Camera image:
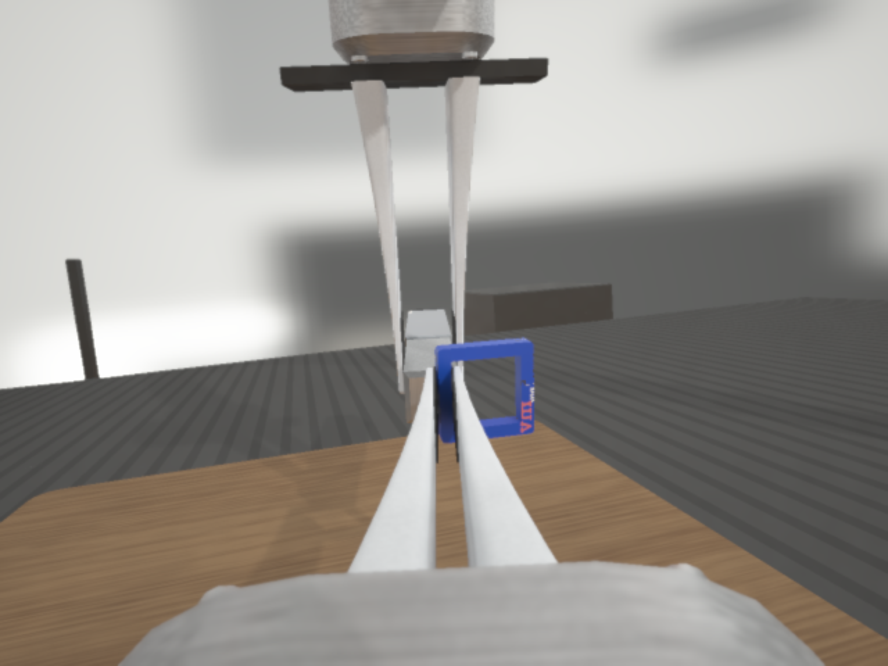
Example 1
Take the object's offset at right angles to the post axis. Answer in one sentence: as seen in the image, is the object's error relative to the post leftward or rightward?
Its error is rightward.
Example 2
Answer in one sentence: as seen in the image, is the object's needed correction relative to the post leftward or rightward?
Its needed correction is leftward.
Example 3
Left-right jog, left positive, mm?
17.4 mm
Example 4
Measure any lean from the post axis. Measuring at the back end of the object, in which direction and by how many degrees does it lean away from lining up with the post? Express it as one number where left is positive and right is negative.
-8°
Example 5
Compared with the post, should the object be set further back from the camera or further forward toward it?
Further back
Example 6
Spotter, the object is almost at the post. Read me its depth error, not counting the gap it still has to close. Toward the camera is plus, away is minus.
+10.3 mm
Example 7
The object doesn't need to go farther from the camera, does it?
Yes, it does.
